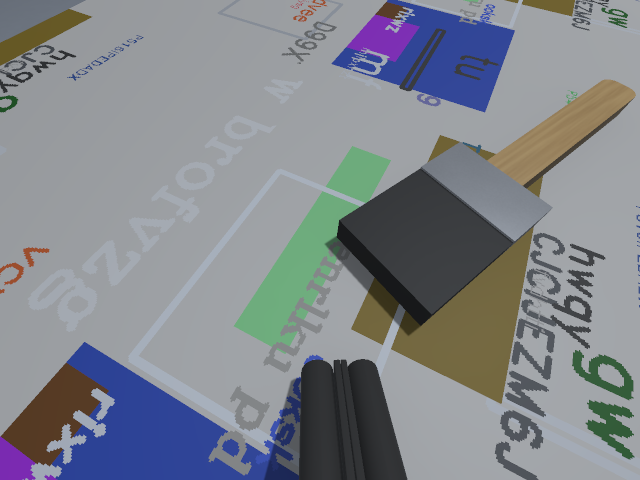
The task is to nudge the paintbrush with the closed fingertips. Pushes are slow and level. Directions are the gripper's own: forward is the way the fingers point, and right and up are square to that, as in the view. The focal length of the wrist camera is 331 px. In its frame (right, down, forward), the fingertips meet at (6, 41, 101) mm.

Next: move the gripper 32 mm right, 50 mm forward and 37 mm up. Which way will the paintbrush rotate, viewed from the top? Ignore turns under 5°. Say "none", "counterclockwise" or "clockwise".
clockwise

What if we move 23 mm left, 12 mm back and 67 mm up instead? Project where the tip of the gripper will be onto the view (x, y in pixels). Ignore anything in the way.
(239, 154)

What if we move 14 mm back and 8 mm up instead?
(345, 392)

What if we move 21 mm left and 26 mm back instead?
(260, 461)

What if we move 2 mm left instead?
(331, 376)
